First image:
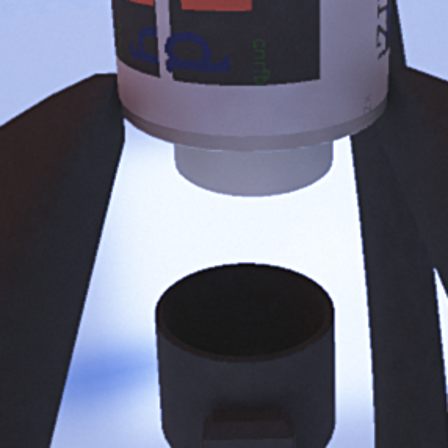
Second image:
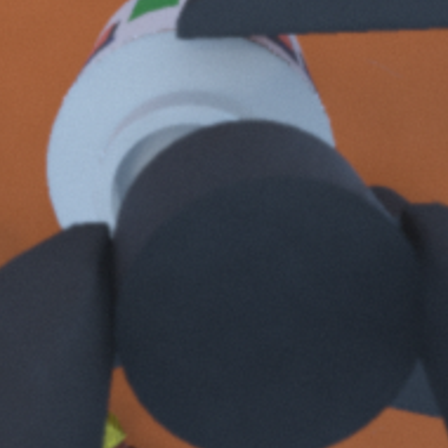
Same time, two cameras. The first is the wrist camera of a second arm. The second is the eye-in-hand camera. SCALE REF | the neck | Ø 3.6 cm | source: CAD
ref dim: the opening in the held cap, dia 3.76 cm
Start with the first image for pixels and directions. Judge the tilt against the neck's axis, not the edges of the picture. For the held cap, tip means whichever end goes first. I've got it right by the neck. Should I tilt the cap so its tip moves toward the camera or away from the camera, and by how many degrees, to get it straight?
Tip toward the camera, 6.1°
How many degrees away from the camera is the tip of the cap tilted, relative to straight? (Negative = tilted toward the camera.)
6.1°
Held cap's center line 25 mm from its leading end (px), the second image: (270, 317)
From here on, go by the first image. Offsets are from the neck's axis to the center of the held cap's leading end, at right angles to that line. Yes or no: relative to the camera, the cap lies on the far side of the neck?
No
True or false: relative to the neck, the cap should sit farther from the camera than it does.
True
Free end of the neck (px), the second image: (189, 200)
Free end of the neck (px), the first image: (253, 160)
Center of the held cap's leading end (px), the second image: (244, 246)
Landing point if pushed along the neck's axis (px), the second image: (240, 181)
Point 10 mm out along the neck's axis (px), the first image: (254, 199)
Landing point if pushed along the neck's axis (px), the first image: (240, 180)
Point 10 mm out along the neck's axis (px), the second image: (188, 219)
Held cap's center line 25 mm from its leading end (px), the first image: (247, 401)
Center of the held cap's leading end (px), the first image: (244, 305)
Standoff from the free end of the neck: 31.9 mm
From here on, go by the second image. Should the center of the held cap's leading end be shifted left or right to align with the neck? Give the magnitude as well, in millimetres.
Left, 9.3 mm
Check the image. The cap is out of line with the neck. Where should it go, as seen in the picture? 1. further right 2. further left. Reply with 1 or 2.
2
